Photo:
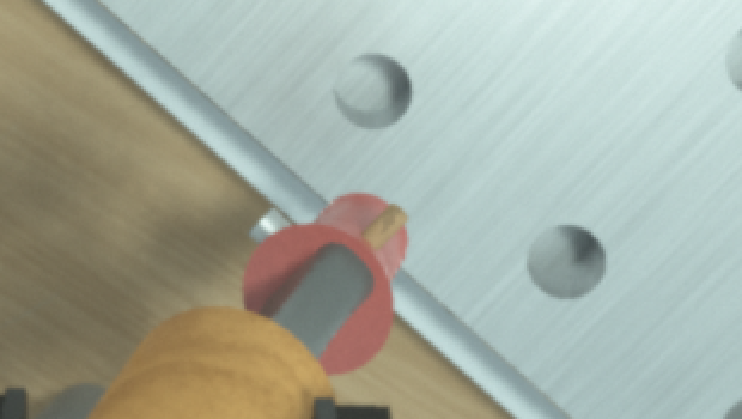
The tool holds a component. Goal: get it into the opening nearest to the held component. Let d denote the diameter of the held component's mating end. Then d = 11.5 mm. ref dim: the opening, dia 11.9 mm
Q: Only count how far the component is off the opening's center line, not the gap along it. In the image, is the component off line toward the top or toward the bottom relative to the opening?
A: Toward the bottom
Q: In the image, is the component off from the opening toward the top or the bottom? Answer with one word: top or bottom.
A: bottom
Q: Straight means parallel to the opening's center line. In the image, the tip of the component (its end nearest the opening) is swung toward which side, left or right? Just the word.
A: right
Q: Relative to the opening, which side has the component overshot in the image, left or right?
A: Left
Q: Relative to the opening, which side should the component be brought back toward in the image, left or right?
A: Right
